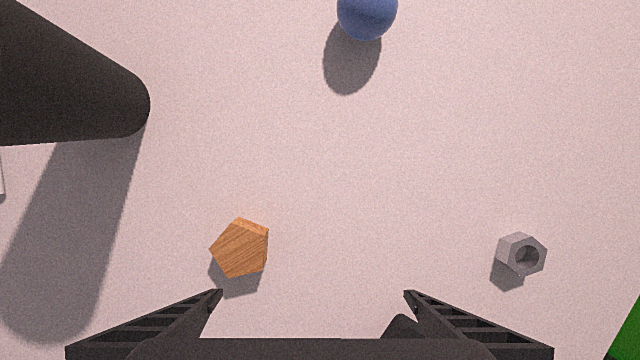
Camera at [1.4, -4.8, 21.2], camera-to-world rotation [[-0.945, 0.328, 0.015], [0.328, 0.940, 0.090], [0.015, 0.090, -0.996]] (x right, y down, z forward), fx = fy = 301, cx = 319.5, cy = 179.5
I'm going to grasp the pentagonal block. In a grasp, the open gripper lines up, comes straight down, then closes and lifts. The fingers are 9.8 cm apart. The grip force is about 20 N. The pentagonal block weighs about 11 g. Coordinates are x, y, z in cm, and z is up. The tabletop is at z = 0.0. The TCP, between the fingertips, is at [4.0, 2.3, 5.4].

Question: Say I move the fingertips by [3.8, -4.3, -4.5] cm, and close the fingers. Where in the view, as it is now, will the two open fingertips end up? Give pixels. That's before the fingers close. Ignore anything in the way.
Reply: [168, 221] and [312, 223]

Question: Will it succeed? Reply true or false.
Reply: false

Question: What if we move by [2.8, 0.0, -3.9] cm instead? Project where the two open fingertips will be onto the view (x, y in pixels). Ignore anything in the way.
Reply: [202, 278] and [347, 279]

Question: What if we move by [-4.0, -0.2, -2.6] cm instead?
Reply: [294, 249] and [450, 251]

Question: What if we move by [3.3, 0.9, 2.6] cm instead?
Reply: [146, 358] and [358, 359]

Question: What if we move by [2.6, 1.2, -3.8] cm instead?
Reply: [210, 295] and [355, 296]

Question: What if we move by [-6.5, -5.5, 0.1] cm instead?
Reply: [301, 157] and [488, 160]

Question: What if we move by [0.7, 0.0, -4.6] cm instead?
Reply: [233, 264] and [374, 265]

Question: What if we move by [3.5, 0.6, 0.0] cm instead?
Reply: [166, 323] and [345, 323]

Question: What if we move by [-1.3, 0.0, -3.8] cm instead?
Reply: [259, 259] and [405, 260]
